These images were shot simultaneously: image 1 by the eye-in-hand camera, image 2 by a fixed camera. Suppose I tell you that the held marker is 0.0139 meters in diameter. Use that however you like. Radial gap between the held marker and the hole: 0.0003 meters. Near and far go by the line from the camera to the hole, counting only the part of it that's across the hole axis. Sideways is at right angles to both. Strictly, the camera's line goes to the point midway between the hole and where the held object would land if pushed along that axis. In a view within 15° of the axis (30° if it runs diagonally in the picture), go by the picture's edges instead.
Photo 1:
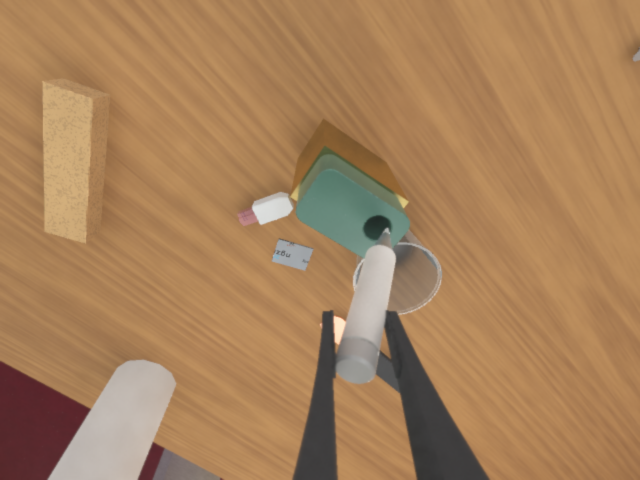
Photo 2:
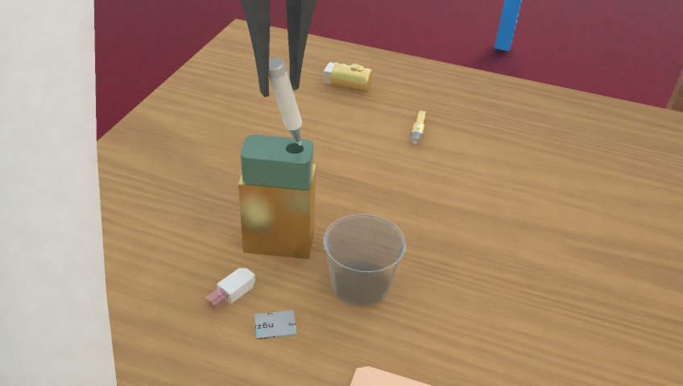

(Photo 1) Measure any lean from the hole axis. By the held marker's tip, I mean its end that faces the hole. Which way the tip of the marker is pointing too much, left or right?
It points too much to the right.
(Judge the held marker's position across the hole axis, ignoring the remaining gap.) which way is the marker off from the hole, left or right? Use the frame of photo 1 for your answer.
right
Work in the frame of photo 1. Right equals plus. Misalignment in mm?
4.7 mm
